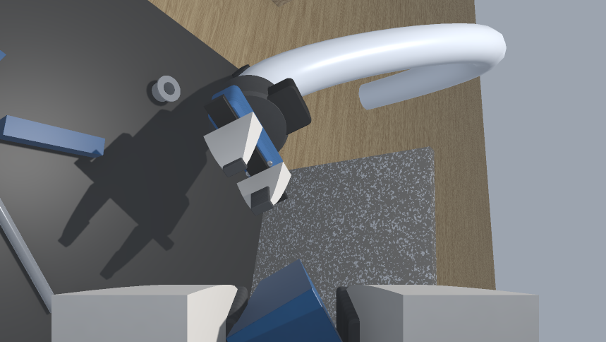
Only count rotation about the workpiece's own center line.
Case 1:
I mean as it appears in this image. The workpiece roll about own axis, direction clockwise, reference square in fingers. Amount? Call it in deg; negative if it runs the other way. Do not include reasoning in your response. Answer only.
-29

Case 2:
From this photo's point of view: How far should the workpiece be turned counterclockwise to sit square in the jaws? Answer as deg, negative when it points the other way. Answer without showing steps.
-29
